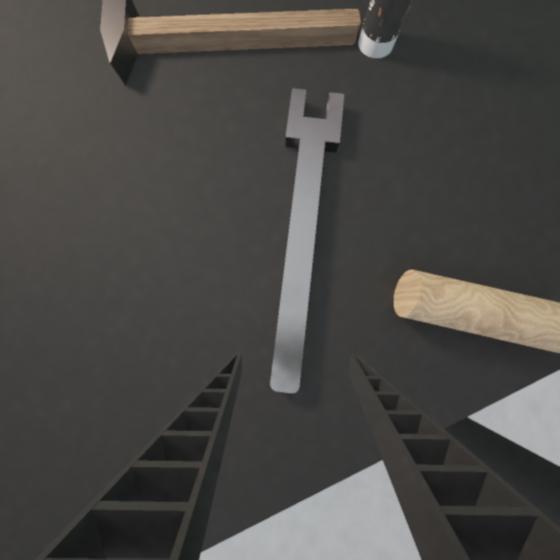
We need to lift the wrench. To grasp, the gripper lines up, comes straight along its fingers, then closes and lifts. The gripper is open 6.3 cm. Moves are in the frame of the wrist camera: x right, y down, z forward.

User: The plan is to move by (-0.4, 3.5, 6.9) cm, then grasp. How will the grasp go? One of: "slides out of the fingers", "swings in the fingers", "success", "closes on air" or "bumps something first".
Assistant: swings in the fingers

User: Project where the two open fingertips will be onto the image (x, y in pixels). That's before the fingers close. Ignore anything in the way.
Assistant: (249, 373) and (321, 374)
